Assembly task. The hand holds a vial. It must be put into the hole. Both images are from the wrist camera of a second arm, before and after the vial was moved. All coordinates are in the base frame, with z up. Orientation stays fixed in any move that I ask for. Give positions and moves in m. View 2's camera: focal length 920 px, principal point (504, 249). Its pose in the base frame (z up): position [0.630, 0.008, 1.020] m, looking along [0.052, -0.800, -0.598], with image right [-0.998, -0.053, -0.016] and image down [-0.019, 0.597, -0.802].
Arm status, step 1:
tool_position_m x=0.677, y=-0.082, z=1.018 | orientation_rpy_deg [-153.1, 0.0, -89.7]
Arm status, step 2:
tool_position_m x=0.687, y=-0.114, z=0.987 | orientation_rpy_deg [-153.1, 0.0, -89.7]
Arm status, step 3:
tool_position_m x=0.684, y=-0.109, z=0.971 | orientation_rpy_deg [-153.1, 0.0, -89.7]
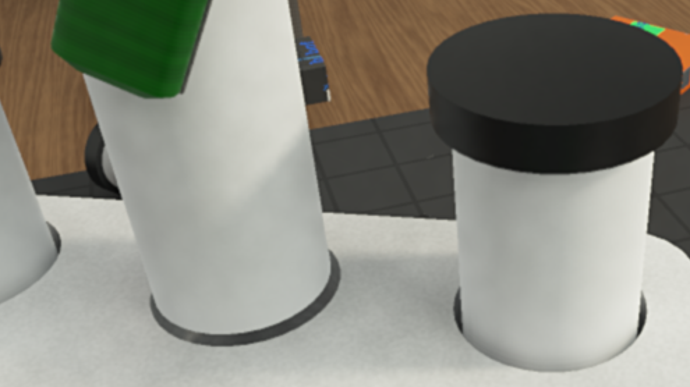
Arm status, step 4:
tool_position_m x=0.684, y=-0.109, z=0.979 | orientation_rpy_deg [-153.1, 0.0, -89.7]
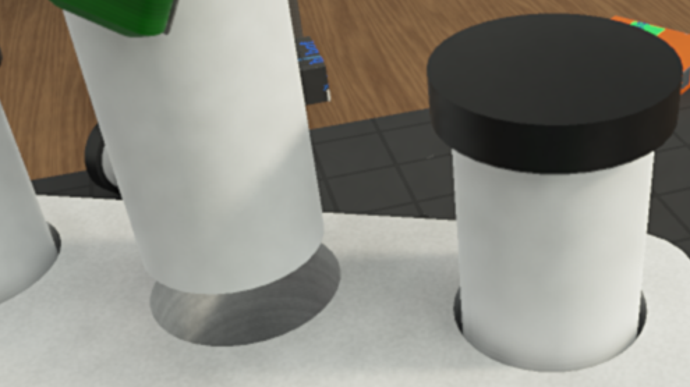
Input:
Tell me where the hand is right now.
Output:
x=0.684, y=-0.109, z=0.979
